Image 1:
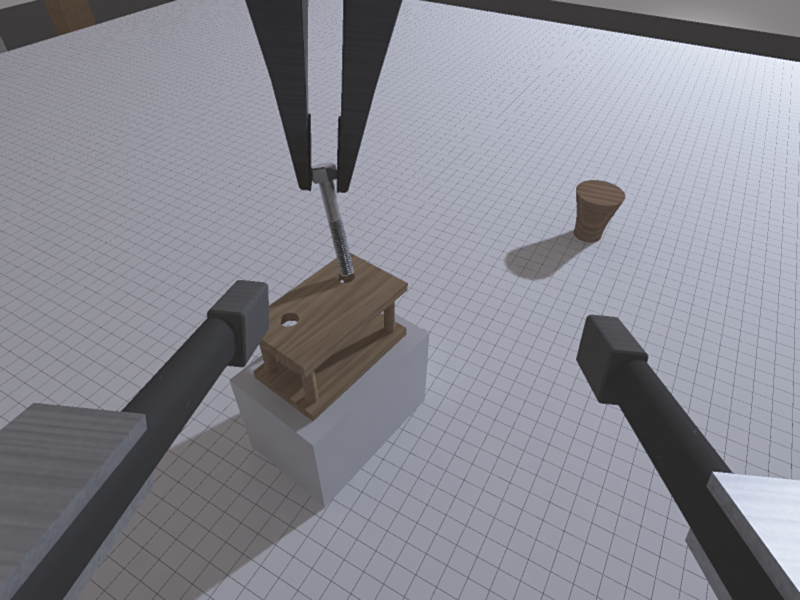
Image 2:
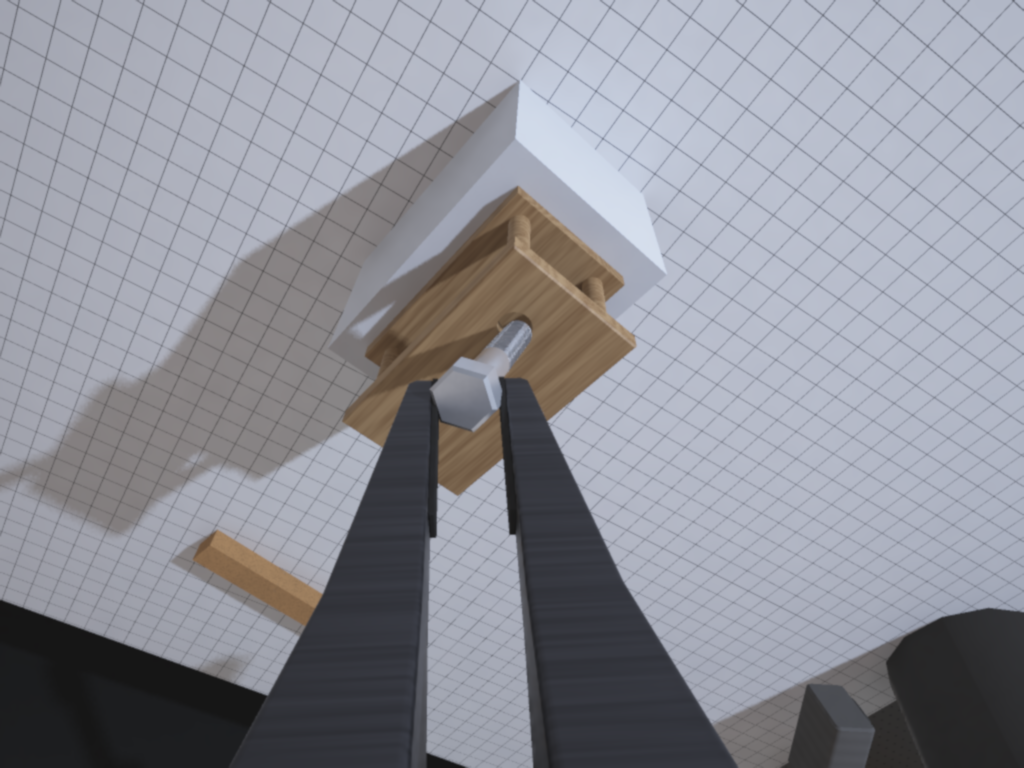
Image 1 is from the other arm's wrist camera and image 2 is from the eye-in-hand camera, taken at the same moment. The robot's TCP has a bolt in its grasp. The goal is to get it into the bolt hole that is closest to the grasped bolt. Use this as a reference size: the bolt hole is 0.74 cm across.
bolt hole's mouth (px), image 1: (345, 277)
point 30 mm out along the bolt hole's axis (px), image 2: (510, 416)
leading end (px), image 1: (347, 273)
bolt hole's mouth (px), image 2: (514, 327)
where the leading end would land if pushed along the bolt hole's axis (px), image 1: (347, 277)
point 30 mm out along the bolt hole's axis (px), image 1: (341, 217)

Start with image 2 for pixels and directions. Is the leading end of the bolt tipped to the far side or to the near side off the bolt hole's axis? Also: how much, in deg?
far side, 19°

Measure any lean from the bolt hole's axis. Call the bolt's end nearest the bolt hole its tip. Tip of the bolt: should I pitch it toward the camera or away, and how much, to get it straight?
Toward, 19°
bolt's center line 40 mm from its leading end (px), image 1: (325, 178)
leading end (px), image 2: (517, 334)
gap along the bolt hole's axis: 2.2 mm
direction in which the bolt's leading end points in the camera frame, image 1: [0.17, 0.89, 0.42]

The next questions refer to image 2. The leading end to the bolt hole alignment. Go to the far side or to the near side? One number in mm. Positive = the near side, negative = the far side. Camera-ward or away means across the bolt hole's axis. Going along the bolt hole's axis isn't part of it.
0.2
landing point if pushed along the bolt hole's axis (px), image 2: (518, 328)

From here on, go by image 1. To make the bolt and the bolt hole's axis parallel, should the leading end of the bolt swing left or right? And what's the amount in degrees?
left, 8°

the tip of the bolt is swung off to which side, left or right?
right
